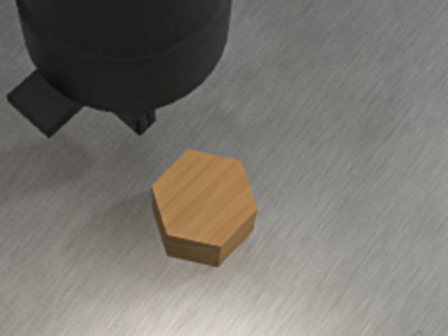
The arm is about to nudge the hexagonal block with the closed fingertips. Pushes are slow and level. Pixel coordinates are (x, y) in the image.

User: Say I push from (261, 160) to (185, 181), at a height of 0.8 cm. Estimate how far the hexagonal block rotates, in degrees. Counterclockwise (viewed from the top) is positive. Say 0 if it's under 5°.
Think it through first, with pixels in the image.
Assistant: In the image, it goes mostly left.
The center of mass is at (203, 209). Projected to the push's height, it's at (202, 214).
The push's line passes above the center of mass.
Pushing left, above the center of mass, turns it counterclockwise.
Answer: 40
